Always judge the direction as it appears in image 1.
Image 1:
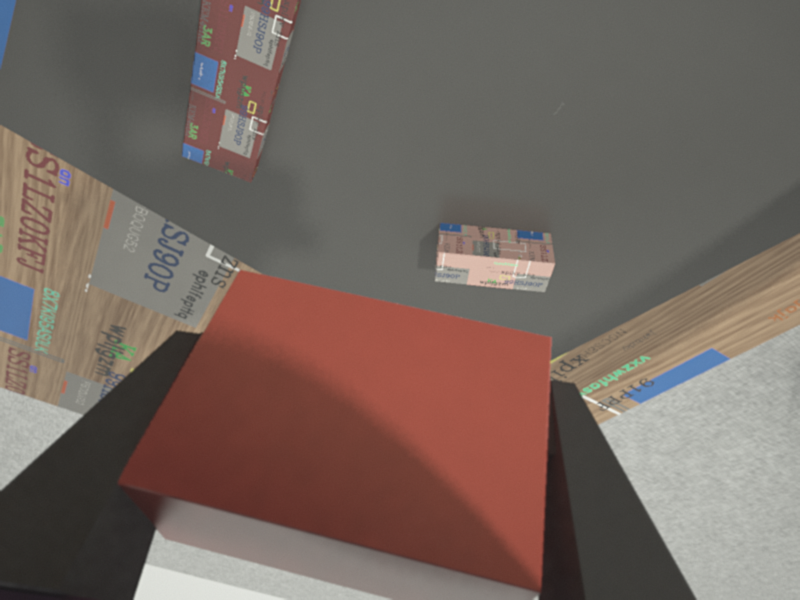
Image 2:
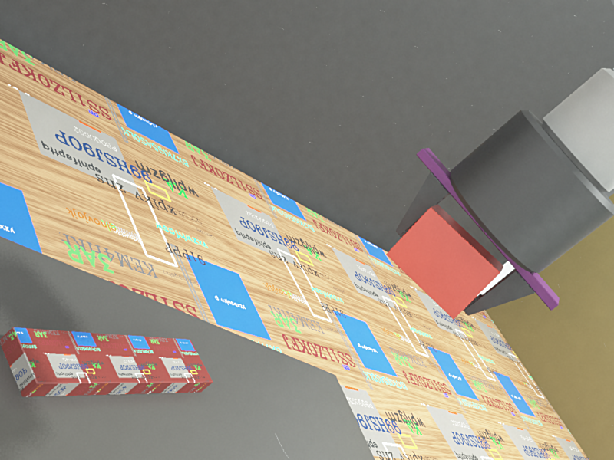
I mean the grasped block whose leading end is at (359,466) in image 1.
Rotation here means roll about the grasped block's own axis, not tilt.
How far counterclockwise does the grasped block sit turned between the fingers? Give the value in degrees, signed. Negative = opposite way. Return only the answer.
-6
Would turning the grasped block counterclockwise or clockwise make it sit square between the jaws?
counterclockwise
